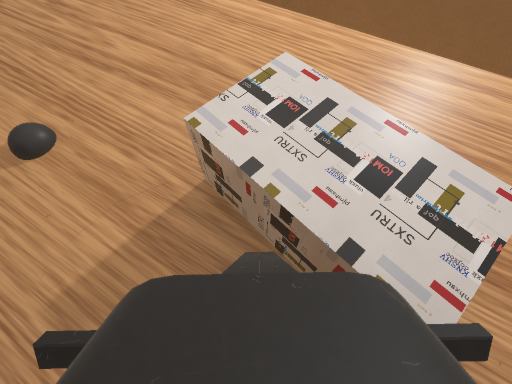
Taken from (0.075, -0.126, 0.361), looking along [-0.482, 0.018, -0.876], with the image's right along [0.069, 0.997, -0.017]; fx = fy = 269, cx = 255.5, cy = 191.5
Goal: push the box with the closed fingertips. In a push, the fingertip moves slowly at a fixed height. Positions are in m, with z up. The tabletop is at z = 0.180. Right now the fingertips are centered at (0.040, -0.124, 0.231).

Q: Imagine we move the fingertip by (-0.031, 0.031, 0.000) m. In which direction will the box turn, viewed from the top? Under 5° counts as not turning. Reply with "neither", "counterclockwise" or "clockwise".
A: neither
